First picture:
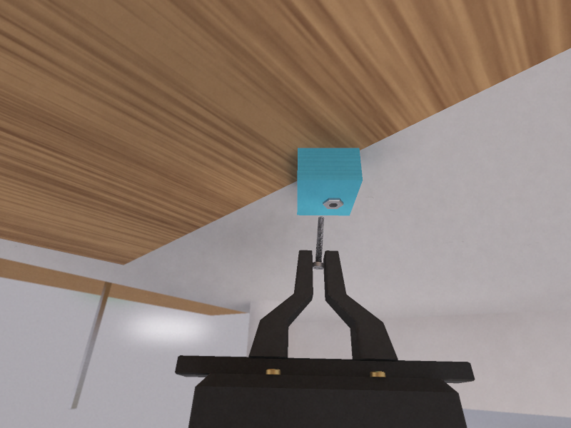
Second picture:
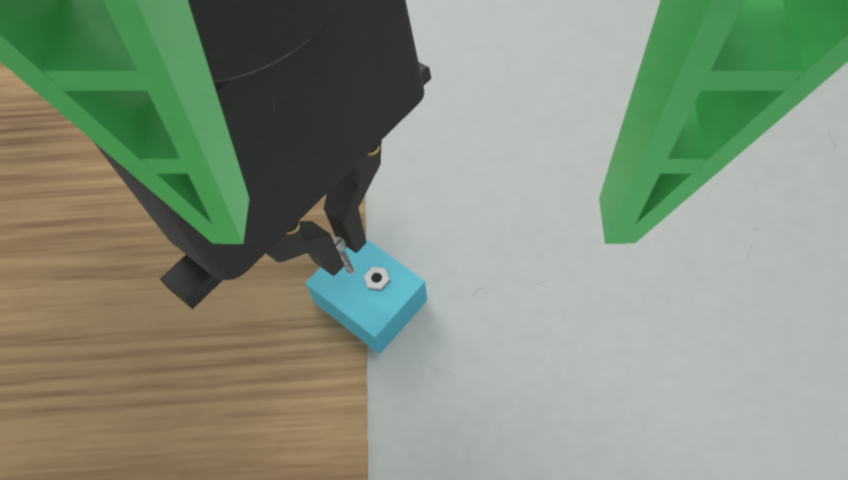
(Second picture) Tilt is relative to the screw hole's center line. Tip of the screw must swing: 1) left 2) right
1
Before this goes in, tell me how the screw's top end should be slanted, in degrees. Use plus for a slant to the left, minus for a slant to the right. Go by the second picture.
-4°
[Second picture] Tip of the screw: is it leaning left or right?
Right.
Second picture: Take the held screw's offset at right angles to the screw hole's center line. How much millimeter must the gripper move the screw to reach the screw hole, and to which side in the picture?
8.6 mm to the right
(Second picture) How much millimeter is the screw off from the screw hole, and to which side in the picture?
8.6 mm to the left
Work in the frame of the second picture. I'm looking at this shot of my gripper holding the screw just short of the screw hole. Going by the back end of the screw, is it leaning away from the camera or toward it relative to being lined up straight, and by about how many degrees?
Toward the camera, 3°
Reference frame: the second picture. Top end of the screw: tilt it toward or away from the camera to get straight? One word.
away
